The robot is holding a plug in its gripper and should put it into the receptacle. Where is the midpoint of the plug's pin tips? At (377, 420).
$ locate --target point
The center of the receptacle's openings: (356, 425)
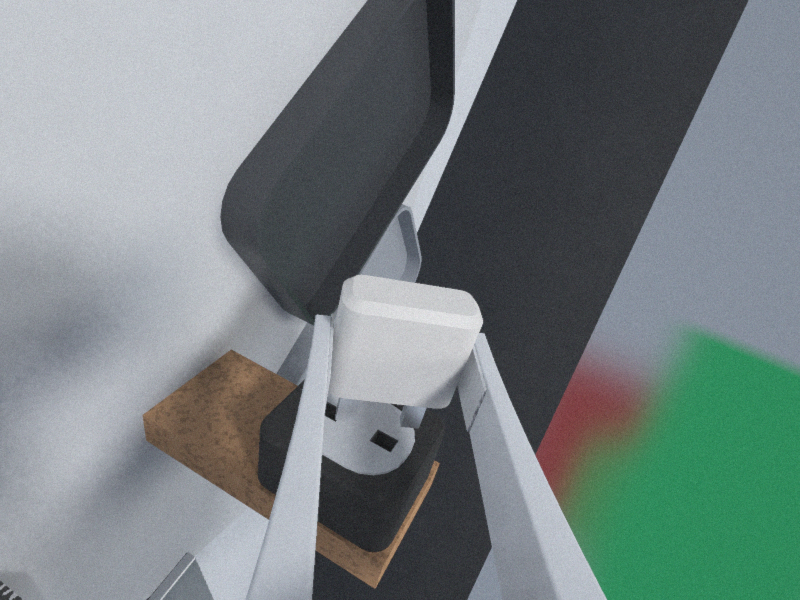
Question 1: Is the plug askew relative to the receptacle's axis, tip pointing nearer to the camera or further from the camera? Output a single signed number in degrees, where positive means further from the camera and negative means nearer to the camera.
-1

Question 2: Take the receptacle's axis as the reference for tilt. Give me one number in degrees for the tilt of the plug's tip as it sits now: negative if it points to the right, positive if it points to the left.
+2°

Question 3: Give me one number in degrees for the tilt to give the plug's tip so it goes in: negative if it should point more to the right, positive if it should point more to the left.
-2°

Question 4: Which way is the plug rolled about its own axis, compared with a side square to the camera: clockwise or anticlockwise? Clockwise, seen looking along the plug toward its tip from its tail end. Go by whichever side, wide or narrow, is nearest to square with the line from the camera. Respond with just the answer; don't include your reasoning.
Anticlockwise

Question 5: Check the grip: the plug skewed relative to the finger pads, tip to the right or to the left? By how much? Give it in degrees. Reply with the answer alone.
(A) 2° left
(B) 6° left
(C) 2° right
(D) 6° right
A

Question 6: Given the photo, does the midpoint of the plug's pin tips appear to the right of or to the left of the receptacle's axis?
Right

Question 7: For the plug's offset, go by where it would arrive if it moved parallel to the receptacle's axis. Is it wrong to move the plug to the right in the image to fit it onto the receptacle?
Yes

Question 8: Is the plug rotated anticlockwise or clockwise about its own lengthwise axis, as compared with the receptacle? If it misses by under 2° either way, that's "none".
Anticlockwise

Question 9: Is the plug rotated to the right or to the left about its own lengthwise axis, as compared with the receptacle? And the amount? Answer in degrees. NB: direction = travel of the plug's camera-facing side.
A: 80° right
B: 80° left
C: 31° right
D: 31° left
C

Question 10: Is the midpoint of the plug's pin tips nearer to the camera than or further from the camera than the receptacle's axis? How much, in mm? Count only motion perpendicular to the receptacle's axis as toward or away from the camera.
Nearer, 2 mm

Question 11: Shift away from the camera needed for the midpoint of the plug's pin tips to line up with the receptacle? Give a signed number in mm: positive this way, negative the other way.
2
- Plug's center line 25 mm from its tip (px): (393, 367)
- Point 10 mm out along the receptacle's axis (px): (361, 406)
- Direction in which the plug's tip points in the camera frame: [-0.23, 0.80, 0.56]
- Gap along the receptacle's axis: 7 mm
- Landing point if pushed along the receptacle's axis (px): (373, 433)
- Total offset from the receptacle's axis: 7 mm
